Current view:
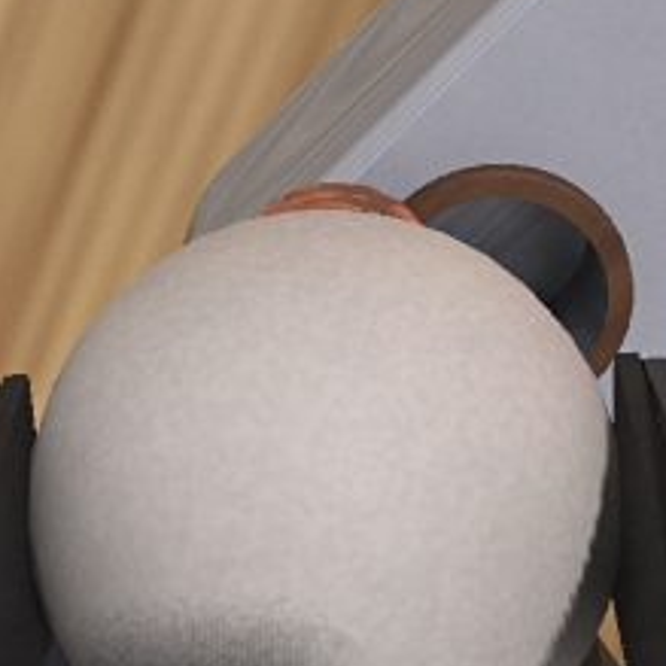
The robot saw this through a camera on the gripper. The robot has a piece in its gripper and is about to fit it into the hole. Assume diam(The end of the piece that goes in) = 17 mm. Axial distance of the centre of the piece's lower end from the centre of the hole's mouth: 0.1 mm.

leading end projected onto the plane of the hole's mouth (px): [337, 277]
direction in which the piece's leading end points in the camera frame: [0.00, -0.42, 0.91]
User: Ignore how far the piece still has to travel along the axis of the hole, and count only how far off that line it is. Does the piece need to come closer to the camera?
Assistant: No.
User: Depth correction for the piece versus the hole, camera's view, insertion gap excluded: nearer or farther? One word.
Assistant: farther
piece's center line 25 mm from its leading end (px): [331, 413]
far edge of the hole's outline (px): [501, 401]
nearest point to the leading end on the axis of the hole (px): [498, 302]
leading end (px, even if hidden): [337, 277]
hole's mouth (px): [498, 301]
